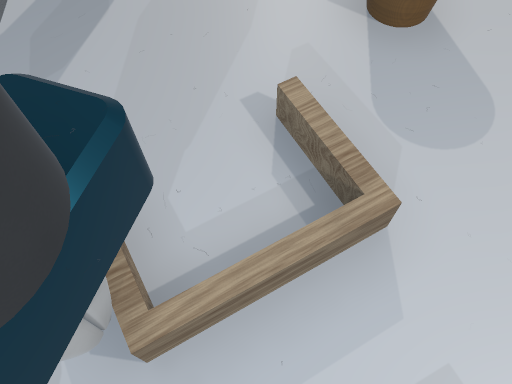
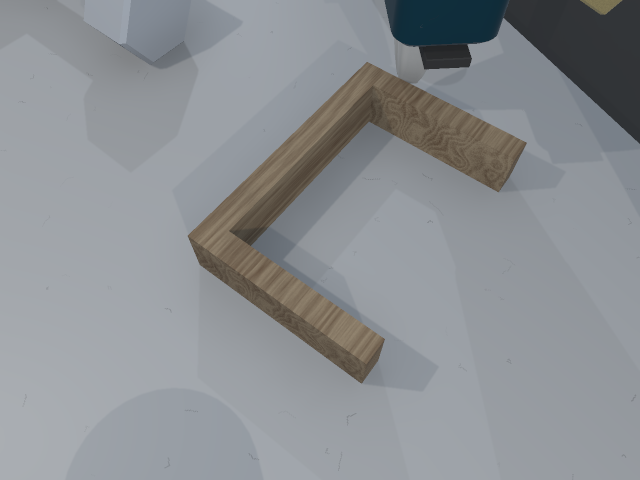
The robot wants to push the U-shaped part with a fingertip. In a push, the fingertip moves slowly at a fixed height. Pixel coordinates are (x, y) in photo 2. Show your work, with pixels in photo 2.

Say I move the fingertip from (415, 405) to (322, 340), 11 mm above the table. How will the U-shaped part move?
Center of mass: (339, 187)
Looking along the push, its line passes 79 mm left of the center of mass.
Pushing on the left turns it clockwise.
Answer: It slides, and turns clockwise by about 15° (seen from above).
